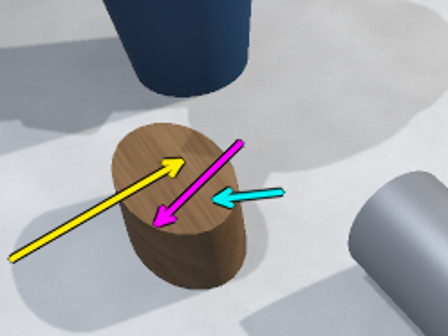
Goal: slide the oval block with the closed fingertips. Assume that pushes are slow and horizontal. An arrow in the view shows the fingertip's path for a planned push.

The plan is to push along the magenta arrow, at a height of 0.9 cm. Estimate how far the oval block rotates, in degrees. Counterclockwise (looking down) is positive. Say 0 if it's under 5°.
36
